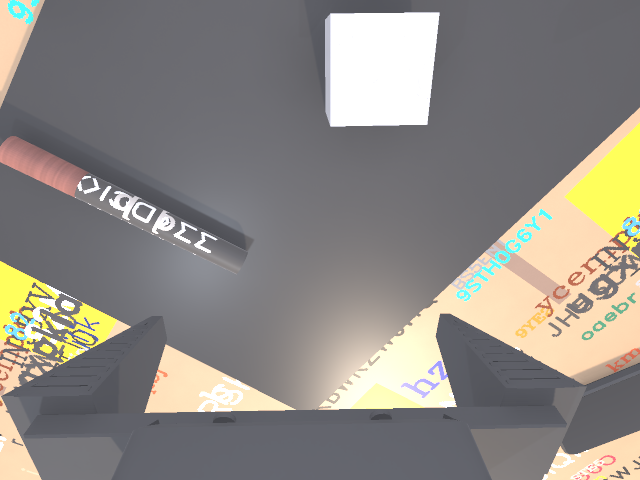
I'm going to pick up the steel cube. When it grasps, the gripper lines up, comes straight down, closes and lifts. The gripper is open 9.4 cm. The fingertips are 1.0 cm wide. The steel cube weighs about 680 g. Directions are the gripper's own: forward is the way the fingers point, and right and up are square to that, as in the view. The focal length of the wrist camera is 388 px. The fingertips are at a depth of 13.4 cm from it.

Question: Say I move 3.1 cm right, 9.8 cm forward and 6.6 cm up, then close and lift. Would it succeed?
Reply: Yes
